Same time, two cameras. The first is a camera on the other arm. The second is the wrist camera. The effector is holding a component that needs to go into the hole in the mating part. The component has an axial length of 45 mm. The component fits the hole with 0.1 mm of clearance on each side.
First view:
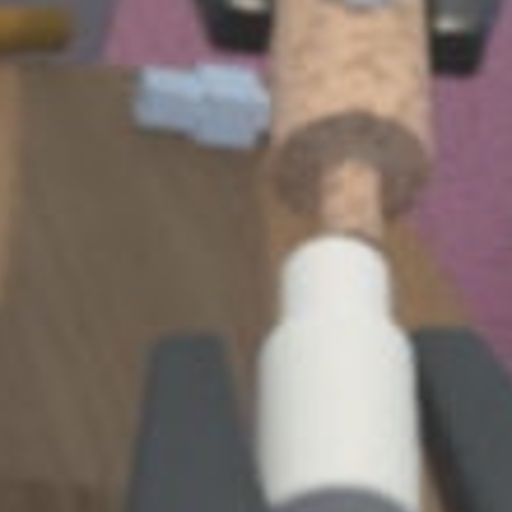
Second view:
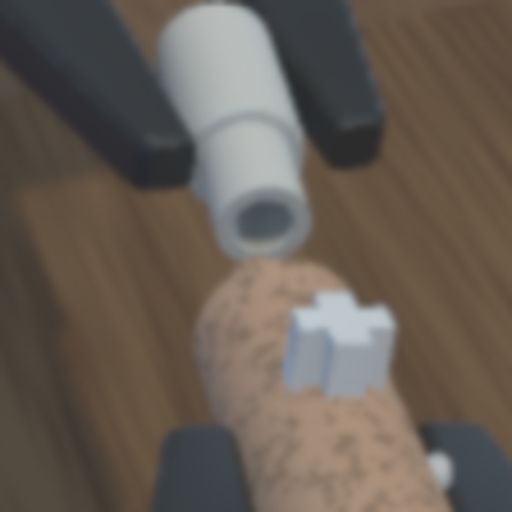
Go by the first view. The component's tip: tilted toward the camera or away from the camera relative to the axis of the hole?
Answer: away
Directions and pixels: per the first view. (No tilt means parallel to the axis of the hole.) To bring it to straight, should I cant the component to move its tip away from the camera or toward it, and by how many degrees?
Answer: Tip toward the camera, 8°
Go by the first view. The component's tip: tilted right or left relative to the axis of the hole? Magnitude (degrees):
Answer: left, 1 degree
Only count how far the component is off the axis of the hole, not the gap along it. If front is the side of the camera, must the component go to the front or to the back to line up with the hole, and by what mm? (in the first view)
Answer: To the front, 1.6 mm.
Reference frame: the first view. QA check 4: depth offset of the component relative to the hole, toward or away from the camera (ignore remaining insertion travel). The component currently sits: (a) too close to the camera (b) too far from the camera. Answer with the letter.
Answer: b
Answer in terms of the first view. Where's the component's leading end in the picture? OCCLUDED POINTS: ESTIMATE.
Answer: (350, 250)
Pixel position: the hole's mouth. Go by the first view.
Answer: (334, 280)
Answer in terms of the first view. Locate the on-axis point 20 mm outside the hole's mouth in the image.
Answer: (330, 130)
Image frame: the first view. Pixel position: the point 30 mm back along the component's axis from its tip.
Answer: (348, 4)
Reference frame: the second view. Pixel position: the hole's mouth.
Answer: (263, 226)
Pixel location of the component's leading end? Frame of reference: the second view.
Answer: (255, 280)
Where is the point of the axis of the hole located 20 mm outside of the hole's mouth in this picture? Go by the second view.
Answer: (308, 379)
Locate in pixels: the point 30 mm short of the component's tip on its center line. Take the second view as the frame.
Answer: (336, 487)
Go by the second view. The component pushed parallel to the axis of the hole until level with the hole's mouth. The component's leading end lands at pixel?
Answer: (243, 239)
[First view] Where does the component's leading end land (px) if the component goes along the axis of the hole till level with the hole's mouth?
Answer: (351, 296)
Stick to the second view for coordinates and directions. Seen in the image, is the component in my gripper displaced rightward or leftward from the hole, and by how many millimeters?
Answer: Leftward, 1.9 mm
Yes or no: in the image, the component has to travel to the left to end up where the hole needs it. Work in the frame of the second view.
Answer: No
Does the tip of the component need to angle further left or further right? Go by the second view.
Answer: Further right
